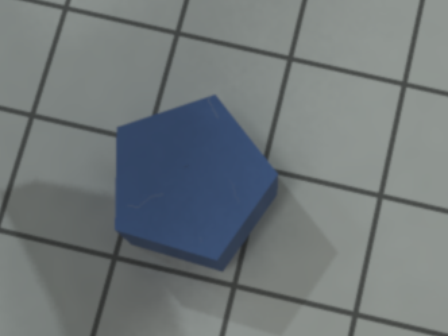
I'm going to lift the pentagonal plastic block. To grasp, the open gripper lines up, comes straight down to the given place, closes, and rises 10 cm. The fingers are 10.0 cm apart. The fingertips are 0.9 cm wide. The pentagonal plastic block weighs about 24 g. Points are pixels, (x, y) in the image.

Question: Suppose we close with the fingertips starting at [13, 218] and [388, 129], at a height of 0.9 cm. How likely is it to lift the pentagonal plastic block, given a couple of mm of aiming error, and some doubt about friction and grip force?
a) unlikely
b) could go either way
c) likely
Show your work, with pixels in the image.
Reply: Way in: clear.
The fingers overlap it by 1.4 cm from their tips.
Width at the pads: 3.7 cm
Once gripped, the pads press on it about 20° from head-on.
Weight: about 24 g
Center of mass: [193, 186], 0.3 cm horizontally from the middle of where it's gripped
The pads can hold that.
Answer: c
